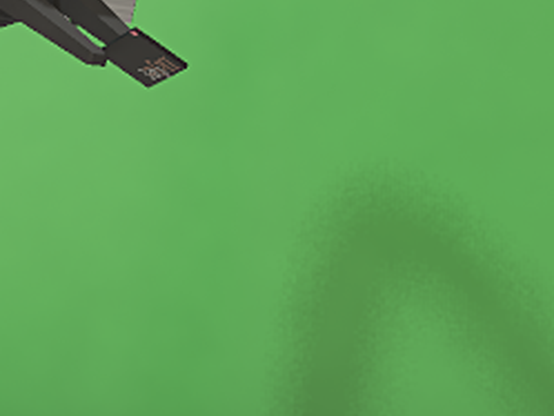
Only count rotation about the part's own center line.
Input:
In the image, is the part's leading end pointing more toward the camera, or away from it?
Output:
toward
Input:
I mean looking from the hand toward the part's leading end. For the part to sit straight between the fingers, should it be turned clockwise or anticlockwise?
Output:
clockwise
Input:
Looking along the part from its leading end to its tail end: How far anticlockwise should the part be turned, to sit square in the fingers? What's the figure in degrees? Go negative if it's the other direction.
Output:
28.6
